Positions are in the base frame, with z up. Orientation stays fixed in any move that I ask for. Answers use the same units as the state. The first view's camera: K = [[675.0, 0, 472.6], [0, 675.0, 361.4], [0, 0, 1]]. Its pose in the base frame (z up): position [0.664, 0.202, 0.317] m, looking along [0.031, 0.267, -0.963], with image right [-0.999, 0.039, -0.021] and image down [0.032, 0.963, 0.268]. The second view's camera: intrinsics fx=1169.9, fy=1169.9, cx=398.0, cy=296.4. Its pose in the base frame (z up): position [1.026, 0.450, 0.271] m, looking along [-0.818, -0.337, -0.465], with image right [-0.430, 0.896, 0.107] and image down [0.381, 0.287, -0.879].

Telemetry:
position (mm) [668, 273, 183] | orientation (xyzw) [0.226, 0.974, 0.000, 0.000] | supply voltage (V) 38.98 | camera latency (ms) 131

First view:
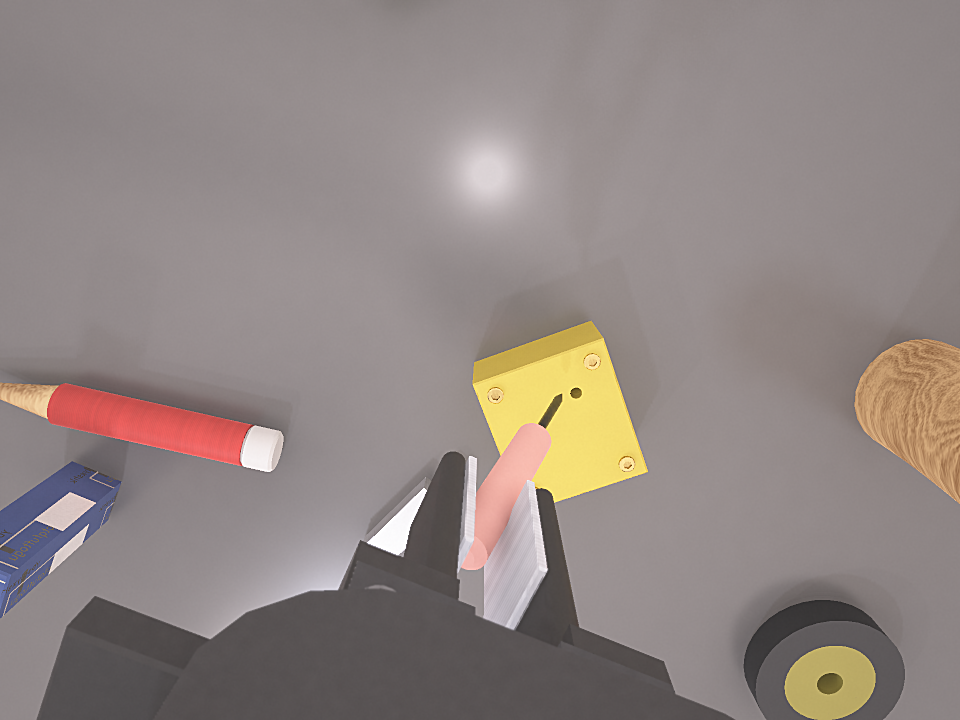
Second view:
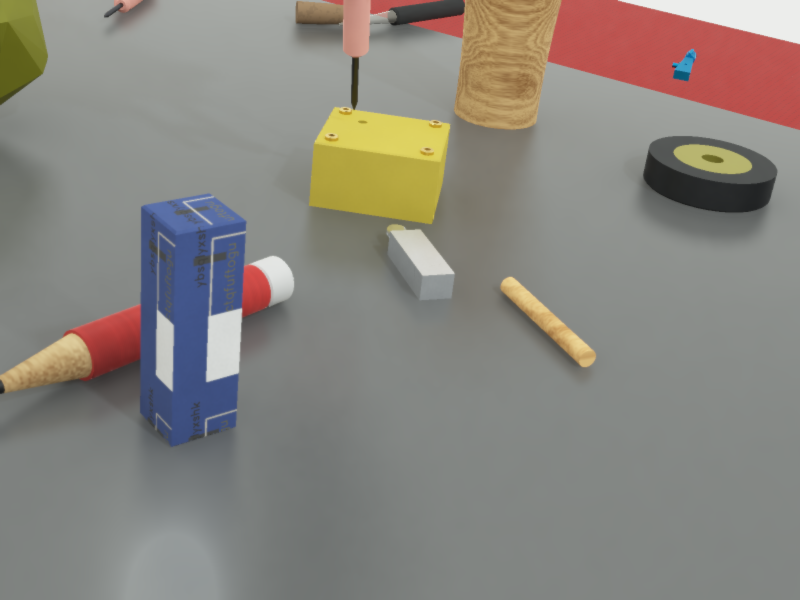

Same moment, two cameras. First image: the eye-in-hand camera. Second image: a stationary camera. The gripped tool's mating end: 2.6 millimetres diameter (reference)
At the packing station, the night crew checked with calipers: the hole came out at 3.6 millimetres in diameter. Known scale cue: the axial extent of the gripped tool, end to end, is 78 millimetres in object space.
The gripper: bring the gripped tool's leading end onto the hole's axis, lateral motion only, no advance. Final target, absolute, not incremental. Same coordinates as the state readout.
[663, 275, 183]
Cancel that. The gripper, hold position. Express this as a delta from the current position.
[0, 0, 0]
